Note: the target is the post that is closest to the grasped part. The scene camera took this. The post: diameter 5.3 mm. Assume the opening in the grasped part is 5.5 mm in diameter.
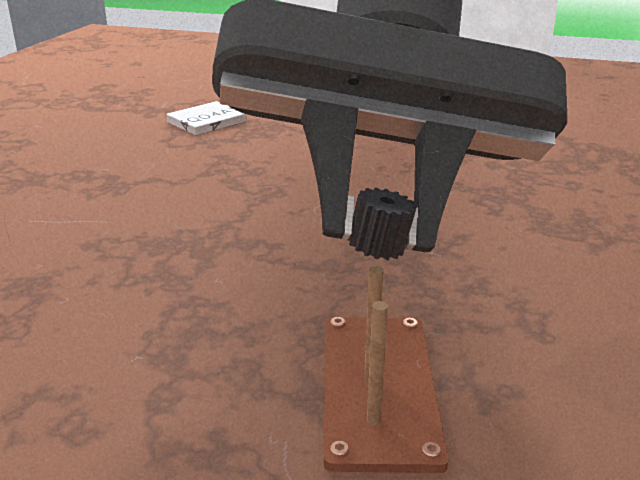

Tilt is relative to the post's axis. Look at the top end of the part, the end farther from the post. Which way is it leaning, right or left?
Right
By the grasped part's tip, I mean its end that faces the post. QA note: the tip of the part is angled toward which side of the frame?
Left
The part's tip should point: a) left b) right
b
